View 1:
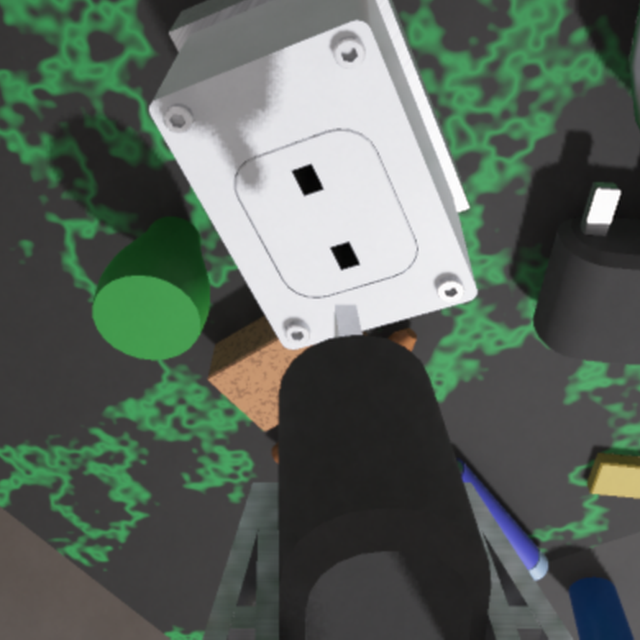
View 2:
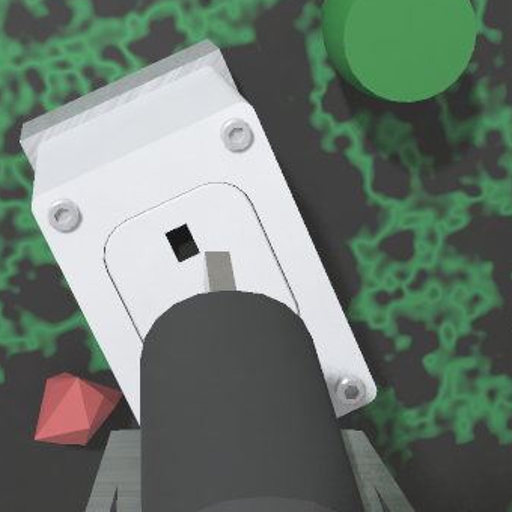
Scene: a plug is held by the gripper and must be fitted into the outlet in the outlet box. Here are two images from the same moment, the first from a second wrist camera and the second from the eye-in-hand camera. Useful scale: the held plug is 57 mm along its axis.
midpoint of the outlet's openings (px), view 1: [327, 219]
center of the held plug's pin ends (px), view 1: [342, 368]
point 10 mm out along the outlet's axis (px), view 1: [326, 245]
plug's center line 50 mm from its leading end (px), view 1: [377, 607]
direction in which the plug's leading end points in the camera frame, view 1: [0.00, -0.32, 0.95]
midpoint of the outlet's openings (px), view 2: [203, 287]
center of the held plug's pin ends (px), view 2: [214, 323]
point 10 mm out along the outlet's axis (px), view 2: [211, 309]
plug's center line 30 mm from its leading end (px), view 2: [233, 464]
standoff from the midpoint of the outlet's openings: 35.2 mm
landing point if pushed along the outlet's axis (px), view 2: [184, 242]
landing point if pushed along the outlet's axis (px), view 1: [343, 256]
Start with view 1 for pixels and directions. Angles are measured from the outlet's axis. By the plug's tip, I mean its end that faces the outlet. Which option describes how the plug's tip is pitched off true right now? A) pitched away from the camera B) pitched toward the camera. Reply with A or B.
A
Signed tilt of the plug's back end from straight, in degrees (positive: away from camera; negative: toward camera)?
-10°
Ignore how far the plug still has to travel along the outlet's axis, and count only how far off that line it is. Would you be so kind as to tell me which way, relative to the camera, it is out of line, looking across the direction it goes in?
Away from the camera
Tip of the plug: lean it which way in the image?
Right
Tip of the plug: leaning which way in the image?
Left
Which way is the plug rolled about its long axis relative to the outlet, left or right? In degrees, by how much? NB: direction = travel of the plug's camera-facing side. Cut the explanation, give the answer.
right, 24°
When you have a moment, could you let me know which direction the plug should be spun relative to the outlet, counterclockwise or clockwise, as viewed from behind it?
Counterclockwise
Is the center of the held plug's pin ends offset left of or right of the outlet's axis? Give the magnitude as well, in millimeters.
right, 3.9 mm
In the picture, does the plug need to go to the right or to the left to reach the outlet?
It needs to go to the left.
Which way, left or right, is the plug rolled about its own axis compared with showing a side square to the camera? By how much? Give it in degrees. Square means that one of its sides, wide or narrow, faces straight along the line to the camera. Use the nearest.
right, 9°
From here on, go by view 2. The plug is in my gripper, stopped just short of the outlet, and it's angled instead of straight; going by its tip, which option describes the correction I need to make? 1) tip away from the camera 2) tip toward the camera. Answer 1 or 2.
1
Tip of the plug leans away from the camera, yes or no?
No
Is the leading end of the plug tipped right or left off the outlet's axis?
right
